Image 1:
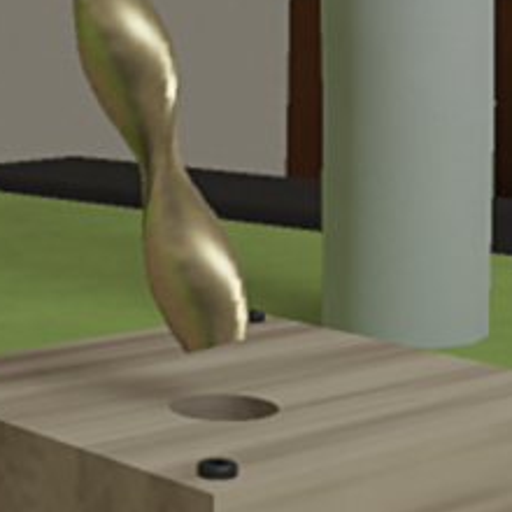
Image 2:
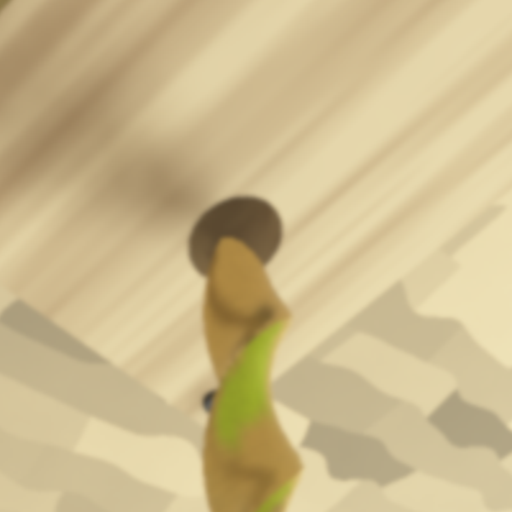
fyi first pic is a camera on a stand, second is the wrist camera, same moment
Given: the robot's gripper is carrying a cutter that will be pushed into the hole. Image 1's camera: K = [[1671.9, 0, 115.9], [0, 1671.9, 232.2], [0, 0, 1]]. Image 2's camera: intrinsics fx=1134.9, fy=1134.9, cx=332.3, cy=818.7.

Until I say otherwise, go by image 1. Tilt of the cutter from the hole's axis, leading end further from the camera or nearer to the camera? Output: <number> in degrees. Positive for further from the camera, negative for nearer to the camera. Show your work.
If it were straight, the cutter would be seen about 78° from end-on
It's seen about 88° from end-on
Its tail end leans 88 - 78 = 10° further from the camera, so its leading end points nearer to the camera
So: -10

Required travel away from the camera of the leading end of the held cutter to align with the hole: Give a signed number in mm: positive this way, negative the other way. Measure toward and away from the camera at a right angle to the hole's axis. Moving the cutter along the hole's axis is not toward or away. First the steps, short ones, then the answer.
Image 1: leading end at (216, 345), hole at (224, 407)
Image 2: leading end at (246, 275), hole at (235, 240)
Let g be the gap along the axis, d the offset away from image 1's camera, and s the offset to the right in image 1
s ≈ -1.2 mm
In image 1 it looks 8.3 mm out along the axis: 0.97 g + 0.25 d = 8.3
In image 2 it looks 4.7 mm out along the axis: 0.69 g - 0.65 d + 0.31 s = 4.7
Solving: g = 8.3 mm, d = 1.0 mm
So: -1.0

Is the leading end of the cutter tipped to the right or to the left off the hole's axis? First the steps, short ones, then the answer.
Leading end at (216, 345)
30 mm back along its center line: (152, 136)
If it were straight, that would be at (219, 126)
The difference has a component of 68.4 px to the left
At about 7.37 px/mm, that's 68.4 / 7.37 = 9.3 mm
Its tail end leans asin(9.3 / 30) = 18° that way, so its leading end points to the right
So: Right
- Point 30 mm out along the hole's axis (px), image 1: (227, 189)
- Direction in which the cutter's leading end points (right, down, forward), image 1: [0.29, 0.96, -0.05]
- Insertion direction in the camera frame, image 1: [-0.01, 0.99, 0.14]
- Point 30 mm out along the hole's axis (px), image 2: (301, 389)
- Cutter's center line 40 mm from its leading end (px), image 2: (252, 451)
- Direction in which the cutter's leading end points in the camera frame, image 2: [-0.06, -0.83, 0.55]
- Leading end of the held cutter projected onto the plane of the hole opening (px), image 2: (228, 235)
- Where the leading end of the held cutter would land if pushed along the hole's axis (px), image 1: (215, 405)

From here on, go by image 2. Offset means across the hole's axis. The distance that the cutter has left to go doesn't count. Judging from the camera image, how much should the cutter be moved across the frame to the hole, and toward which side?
0.6 mm toward the right

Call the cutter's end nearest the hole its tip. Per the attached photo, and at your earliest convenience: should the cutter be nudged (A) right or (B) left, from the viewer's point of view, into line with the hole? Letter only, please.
A
